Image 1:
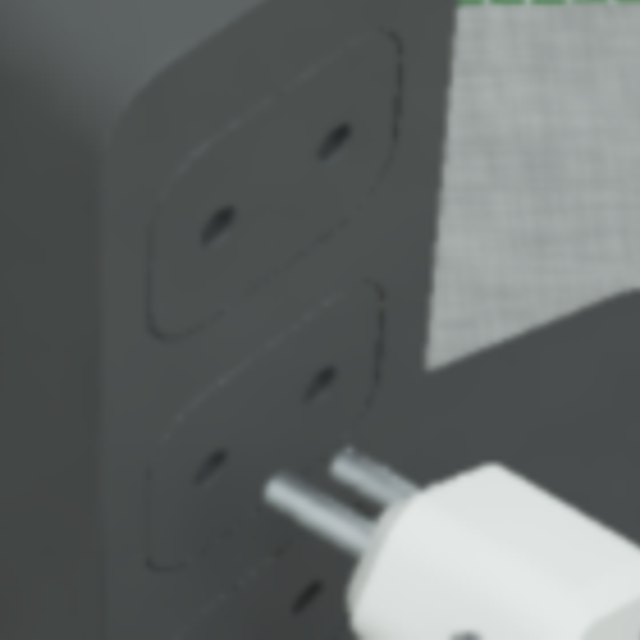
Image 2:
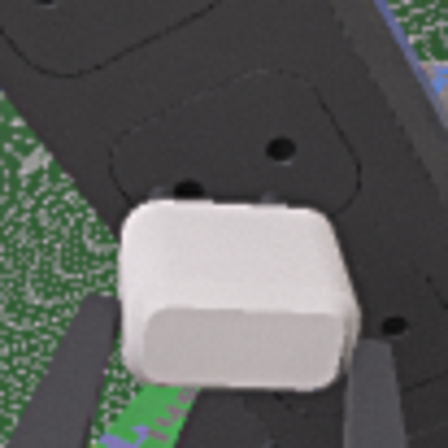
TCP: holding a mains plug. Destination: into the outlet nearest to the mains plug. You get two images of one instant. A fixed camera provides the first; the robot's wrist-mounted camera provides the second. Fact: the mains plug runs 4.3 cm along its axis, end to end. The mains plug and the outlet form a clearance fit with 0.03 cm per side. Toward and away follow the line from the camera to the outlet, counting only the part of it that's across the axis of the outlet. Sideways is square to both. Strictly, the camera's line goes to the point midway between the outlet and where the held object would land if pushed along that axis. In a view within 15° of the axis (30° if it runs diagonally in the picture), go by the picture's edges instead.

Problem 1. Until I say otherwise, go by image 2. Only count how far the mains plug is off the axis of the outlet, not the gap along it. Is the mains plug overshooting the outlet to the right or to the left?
left
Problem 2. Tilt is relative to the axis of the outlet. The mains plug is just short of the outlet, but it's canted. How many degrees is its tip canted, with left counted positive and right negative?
+9°
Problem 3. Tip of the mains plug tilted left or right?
Left
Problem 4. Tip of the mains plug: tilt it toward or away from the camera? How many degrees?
Toward, 7°
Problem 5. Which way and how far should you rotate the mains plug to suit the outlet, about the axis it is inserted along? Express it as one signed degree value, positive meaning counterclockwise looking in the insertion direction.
+38°
